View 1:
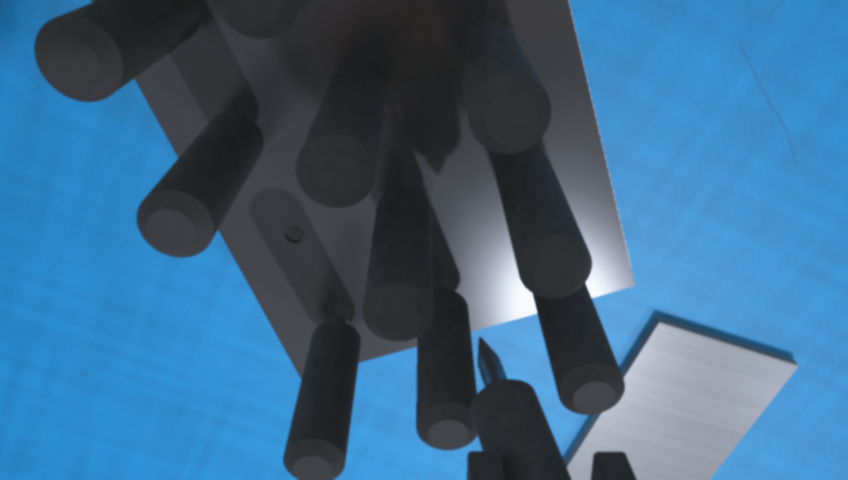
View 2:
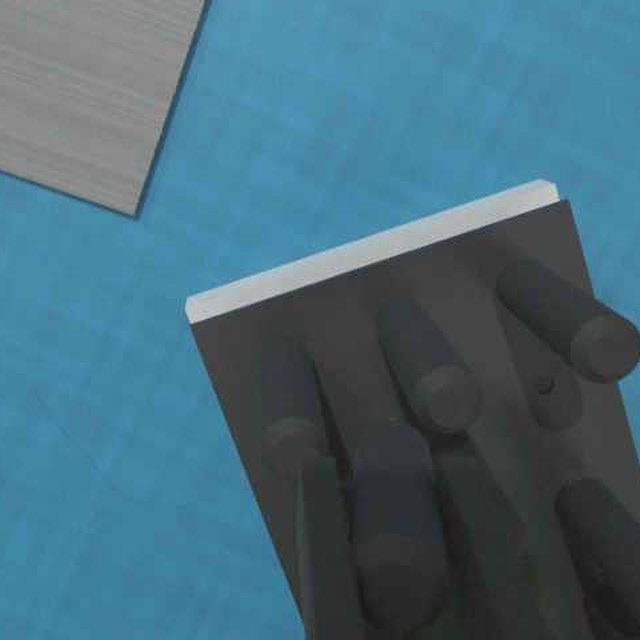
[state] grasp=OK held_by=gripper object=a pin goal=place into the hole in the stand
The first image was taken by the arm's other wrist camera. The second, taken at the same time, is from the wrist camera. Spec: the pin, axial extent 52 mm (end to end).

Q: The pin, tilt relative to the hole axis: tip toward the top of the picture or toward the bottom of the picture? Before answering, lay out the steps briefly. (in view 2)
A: Tip at (391, 419)
50 mm back along its center line: (397, 585)
If it were straight, that would be at (480, 637)
The difference has a component of 45.2 px toward the top of the picture
At about 8.48 px/mm, that's 45.2 / 8.48 = 5.3 mm
Its back end leans asin(5.3 / 50) = 6° that way, so its tip points toward the bottom of the picture
=> Down

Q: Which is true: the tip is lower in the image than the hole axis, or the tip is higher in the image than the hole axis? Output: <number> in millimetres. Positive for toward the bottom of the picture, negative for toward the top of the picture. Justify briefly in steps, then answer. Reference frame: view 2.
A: Tip at (391, 419), hole at (543, 384)
Gap along the axis ≈ 28.0 mm
Pushed straight in, it lands at (366, 357)
Its miss has a component of 27.1 px toward the top of the picture
Scale that way ≈ 4.56 px/mm
Offset = 27.1 / 4.56 = 5.9 mm
=> -5.9
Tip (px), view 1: (480, 338)
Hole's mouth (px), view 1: (294, 234)
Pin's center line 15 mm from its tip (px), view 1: (502, 401)
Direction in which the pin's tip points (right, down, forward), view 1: [-0.17, -0.56, 0.81]
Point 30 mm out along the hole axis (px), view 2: (612, 457)
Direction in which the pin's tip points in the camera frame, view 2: [0.17, -0.09, 0.98]
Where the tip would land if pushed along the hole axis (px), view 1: (470, 258)
